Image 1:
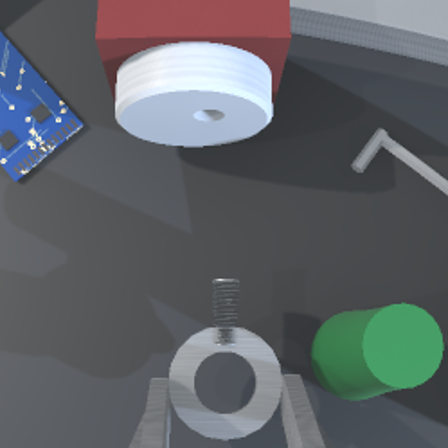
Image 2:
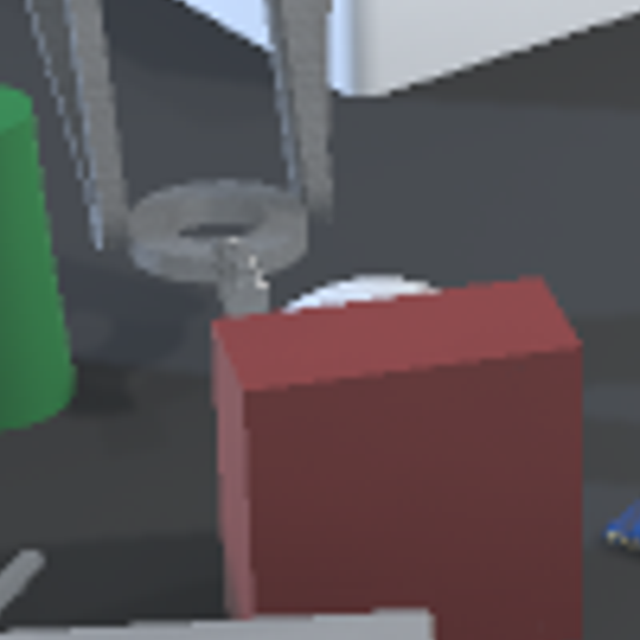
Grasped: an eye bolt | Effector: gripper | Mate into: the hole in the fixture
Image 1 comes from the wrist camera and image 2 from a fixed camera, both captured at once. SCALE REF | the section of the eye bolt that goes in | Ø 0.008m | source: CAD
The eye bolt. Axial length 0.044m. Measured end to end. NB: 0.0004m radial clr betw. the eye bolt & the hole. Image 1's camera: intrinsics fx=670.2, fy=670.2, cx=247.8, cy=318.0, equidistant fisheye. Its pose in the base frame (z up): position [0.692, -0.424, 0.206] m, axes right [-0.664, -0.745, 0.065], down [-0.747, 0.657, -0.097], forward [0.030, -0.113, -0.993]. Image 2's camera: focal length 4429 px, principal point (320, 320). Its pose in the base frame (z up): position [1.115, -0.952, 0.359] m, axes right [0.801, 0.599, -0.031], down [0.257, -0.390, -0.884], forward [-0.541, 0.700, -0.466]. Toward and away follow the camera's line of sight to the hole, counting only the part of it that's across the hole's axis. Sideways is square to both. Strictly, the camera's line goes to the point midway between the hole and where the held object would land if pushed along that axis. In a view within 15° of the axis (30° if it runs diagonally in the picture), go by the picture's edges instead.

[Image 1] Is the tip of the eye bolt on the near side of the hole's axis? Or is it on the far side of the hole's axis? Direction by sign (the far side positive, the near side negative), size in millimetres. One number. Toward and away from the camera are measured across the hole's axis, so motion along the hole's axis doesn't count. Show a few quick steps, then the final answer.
Image 1: tip at (225, 280), hole at (208, 115)
Image 2: tip at (247, 302), hole at (333, 384)
Let g be the gap along the axis, d the offset away from image 1's camera, and s the offset to the right in image 1
s ≈ 4.3 mm
In image 1 it looks 45.5 mm out along the axis: 0.92 g + 0.39 d = 45.5
In image 2 it looks 18.3 mm out along the axis: 0.51 g - 0.8 d + 0.32 s = 18.3
Solving: g = 46.0 mm, d = 8.2 mm
Answer: 8.2

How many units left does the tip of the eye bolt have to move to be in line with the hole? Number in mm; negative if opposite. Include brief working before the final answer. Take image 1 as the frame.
Tip at (225, 280), hole at (208, 115)
Gap along the axis ≈ 45.9 mm
Pushed straight in, it lands at (224, 126)
Its miss has a component of 15.1 px right
Scale that way ≈ 3.49 px/mm
Offset = 15.1 / 3.49 = 4.3 mm
Answer: 4.3
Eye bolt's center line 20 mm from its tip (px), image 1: (225, 352)
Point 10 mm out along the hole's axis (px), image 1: (209, 148)
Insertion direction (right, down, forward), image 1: [-0.02, -1.00, 0.10]
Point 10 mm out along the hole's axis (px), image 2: (319, 354)
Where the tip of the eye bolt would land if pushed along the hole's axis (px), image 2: (307, 433)
